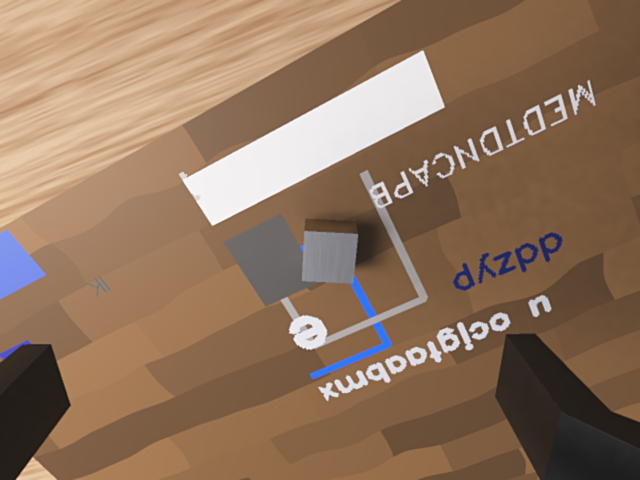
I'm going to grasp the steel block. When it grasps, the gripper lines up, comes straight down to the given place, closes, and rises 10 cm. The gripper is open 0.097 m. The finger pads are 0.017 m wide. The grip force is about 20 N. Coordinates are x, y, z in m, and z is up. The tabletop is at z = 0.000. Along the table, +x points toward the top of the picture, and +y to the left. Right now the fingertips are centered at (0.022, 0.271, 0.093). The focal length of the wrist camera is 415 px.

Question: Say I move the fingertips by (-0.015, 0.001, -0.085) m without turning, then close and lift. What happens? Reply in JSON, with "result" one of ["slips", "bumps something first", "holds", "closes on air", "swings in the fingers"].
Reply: {"result": "holds"}

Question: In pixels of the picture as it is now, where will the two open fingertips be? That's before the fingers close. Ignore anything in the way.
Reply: (181, 268) and (410, 263)

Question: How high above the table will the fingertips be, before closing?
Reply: 0.008 m
